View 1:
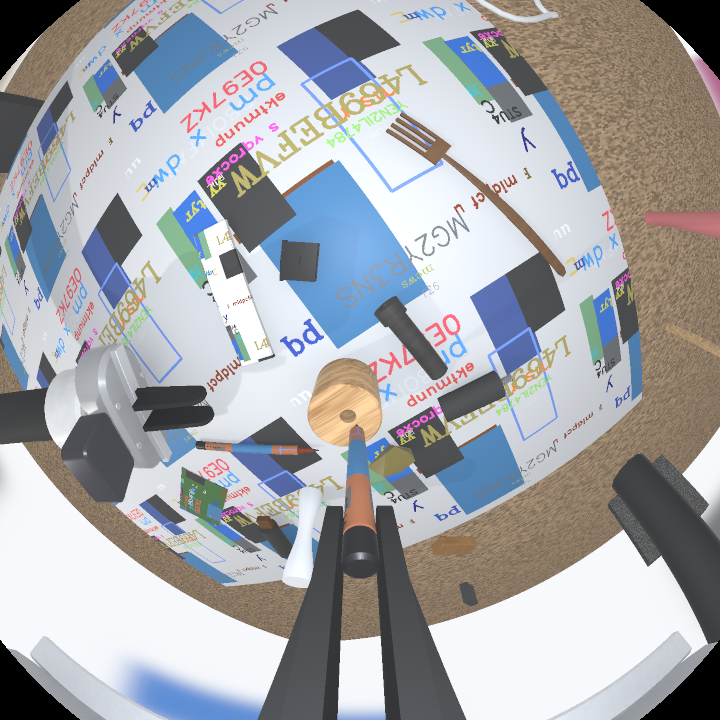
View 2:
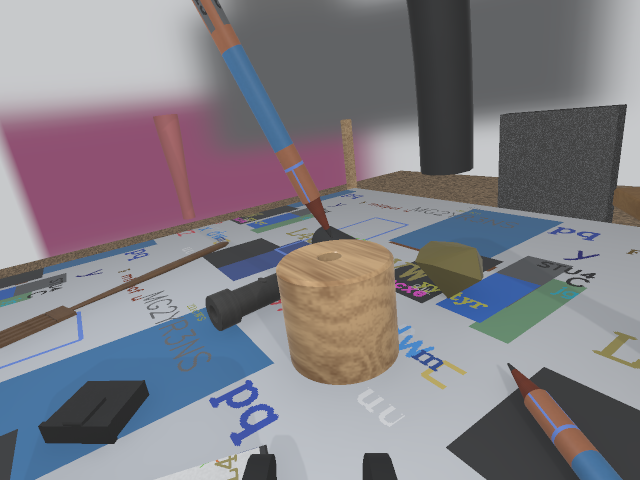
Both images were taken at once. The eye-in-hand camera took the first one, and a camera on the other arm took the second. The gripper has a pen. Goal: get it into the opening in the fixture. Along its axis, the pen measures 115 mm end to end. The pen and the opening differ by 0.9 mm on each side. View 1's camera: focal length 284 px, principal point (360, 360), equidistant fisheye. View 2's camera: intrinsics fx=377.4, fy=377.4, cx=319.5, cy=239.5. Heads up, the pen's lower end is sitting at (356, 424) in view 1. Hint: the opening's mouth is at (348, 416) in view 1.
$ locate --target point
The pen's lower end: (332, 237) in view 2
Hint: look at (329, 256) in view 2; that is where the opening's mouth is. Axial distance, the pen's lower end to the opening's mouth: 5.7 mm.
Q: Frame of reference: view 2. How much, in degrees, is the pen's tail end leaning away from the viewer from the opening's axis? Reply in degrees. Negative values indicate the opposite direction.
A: 1.4

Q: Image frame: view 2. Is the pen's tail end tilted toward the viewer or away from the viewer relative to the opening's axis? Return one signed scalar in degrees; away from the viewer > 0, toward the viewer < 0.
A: 1.4

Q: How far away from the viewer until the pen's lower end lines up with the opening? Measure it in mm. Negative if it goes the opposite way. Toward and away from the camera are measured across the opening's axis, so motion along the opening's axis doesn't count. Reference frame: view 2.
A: -5.0

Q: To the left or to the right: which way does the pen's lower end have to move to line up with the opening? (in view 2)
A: Left

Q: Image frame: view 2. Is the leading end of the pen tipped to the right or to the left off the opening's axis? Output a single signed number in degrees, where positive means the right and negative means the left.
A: 20.7
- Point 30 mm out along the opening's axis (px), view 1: (346, 449)
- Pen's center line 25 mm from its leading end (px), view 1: (357, 437)
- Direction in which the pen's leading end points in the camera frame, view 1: [-0.02, -0.03, 1.00]
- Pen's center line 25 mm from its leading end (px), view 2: (302, 181)
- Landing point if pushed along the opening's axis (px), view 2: (333, 251)
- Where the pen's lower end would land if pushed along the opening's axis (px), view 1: (356, 419)

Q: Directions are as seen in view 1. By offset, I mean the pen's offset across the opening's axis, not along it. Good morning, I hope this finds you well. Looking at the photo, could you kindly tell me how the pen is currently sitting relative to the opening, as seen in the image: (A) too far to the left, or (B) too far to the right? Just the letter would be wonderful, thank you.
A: B

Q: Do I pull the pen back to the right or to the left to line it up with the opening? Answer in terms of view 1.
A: left
